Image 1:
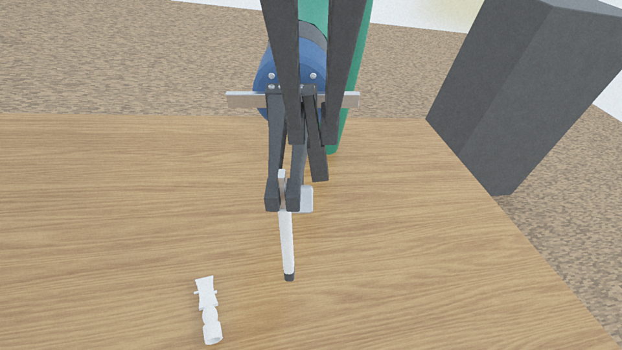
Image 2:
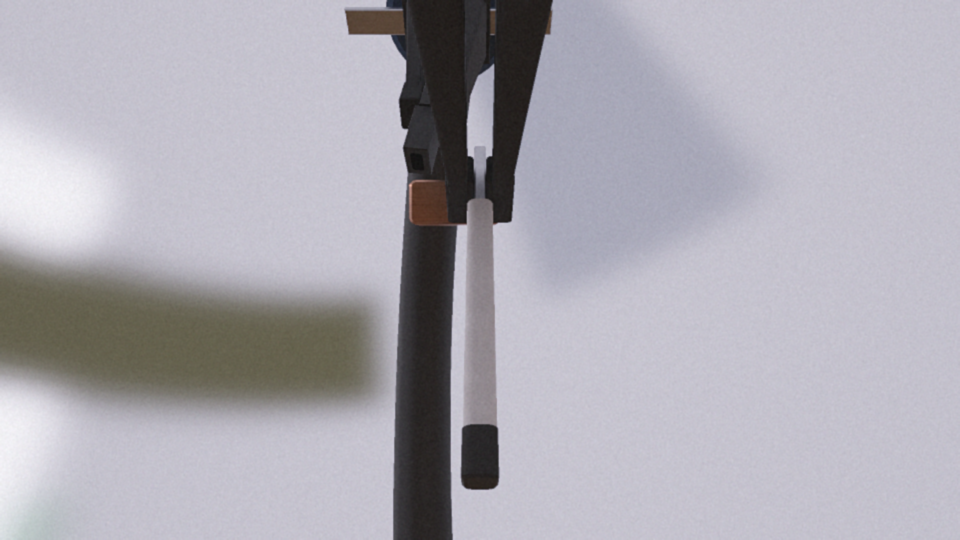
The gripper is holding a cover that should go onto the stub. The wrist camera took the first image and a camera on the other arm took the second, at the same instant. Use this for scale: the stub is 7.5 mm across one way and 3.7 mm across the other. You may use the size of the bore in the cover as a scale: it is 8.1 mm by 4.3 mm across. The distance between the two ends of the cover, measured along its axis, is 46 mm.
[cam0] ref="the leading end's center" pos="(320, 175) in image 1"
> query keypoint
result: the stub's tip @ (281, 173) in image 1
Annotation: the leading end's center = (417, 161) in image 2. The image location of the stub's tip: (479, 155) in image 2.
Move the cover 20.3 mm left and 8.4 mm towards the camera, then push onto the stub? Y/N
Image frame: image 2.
No. That move goes the wrong way. Swing the cover's tail end 7° left and 7° away from the camera, pivoting on its leading end. Move the cover 20.3 mm right and 8.4 mm towards the camera. Then guide it straight on.

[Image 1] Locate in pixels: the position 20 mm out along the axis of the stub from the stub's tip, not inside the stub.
(279, 142)

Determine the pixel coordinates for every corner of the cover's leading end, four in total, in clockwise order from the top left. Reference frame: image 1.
(312, 169), (328, 168), (329, 181), (312, 182)

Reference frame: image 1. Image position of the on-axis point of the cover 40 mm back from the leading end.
(309, 102)

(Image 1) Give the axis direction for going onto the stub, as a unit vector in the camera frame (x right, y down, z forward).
[0.00, 0.77, 0.64]

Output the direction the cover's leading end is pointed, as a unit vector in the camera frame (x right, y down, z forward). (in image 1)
[0.14, 0.83, 0.55]

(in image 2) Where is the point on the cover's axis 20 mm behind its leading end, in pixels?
(428, 120)

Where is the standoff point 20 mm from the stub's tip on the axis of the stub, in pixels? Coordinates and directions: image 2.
(479, 116)

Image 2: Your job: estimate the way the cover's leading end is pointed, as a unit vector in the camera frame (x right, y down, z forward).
[-0.14, 0.86, -0.50]

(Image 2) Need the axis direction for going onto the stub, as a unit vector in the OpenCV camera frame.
[0.00, 0.80, -0.60]

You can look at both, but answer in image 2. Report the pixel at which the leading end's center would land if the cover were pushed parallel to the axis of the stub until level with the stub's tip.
(416, 170)

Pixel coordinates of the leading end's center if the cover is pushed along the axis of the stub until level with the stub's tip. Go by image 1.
(320, 181)

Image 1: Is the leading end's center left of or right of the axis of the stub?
right

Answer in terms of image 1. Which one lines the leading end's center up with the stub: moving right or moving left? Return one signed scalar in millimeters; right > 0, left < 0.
-20.7

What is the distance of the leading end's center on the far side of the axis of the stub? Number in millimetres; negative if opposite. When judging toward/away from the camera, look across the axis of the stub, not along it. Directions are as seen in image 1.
-7.4

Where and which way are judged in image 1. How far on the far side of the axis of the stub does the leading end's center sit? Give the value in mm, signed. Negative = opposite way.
-7.4
